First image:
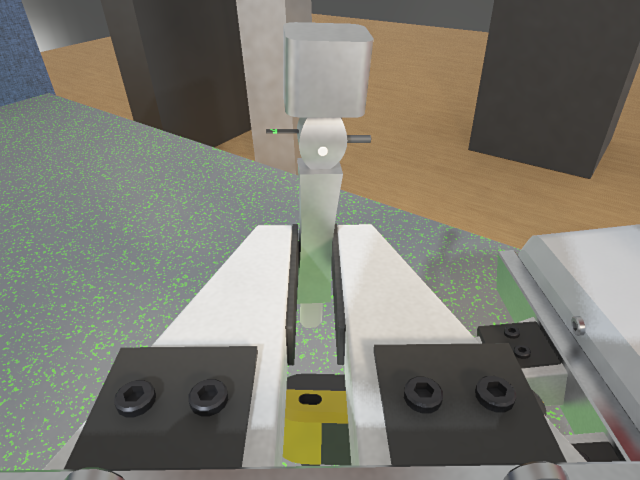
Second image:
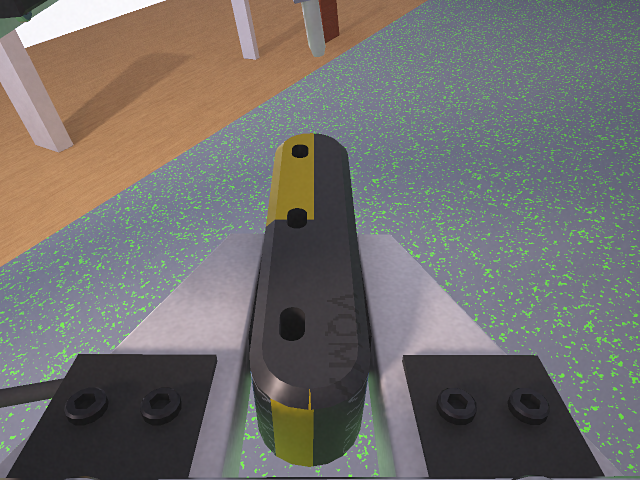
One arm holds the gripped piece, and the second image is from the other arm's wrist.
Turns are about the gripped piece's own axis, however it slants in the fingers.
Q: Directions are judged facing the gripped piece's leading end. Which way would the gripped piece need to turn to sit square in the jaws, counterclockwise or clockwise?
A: counterclockwise
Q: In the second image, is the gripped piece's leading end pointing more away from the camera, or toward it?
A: away
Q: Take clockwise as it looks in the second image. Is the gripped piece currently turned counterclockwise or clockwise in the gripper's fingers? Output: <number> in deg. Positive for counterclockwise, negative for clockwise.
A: 5
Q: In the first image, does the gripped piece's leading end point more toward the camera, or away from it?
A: away
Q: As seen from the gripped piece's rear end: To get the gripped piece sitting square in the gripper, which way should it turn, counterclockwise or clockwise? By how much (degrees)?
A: 5° clockwise
